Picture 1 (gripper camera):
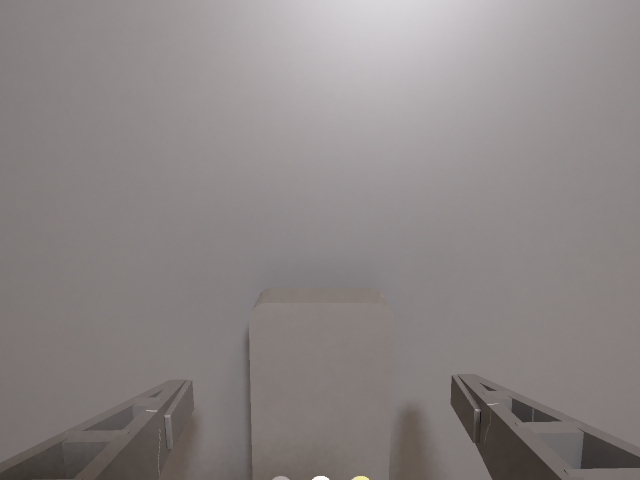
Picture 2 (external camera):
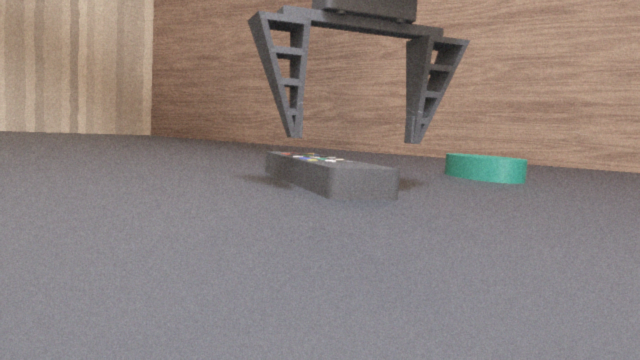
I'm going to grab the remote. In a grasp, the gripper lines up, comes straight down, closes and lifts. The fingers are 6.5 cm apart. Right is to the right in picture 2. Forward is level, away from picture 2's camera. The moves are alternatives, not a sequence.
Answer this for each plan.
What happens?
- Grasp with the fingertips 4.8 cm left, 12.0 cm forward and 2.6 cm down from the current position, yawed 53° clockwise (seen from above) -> A finger hits the remote on the way in.
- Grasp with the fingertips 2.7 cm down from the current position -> It's held firmly, and lifts cleanly.
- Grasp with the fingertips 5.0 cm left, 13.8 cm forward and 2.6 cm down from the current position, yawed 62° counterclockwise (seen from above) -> A finger hits the remote on the way in.
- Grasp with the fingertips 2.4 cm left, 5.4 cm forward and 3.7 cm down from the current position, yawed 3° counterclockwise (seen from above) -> A finger hits the table on the way in.
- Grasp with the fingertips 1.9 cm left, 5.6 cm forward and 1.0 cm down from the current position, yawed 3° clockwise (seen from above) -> The fingers miss it, and close on air.
